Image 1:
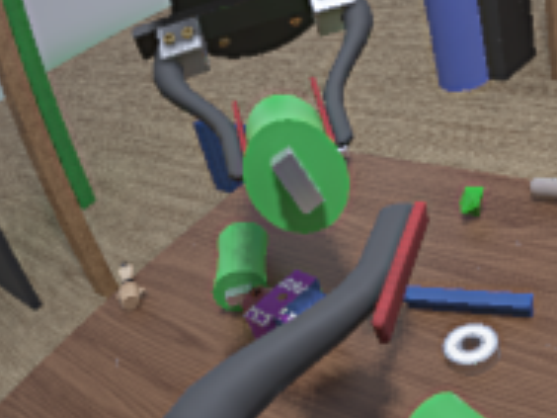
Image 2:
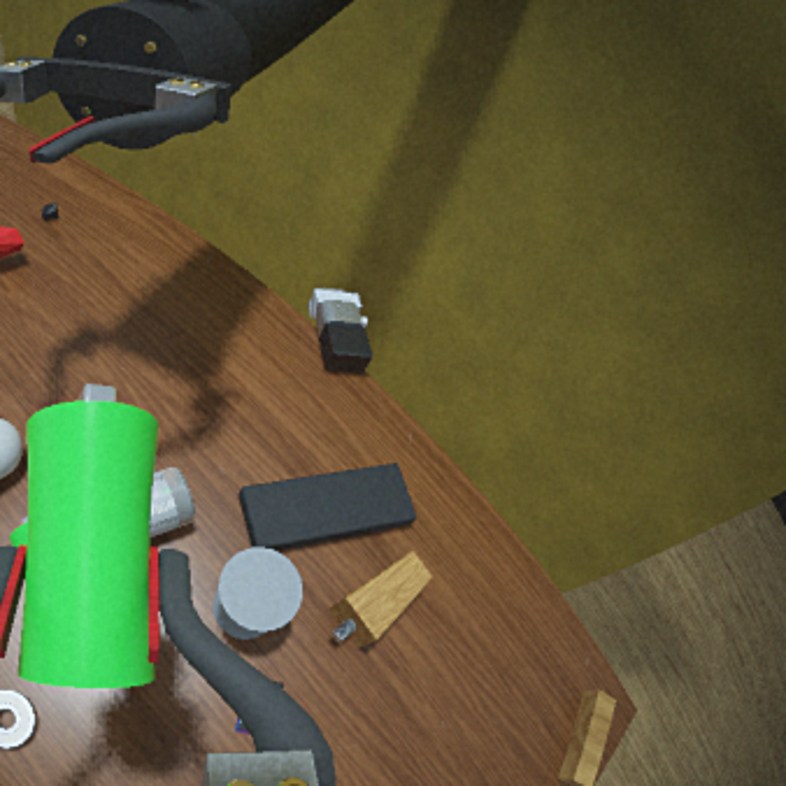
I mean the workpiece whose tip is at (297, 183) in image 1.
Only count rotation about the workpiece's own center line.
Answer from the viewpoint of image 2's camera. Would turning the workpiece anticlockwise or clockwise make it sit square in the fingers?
anticlockwise

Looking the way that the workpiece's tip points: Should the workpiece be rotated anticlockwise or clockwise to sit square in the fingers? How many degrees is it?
anticlockwise, 17 deg

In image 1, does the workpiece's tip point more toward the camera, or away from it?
toward
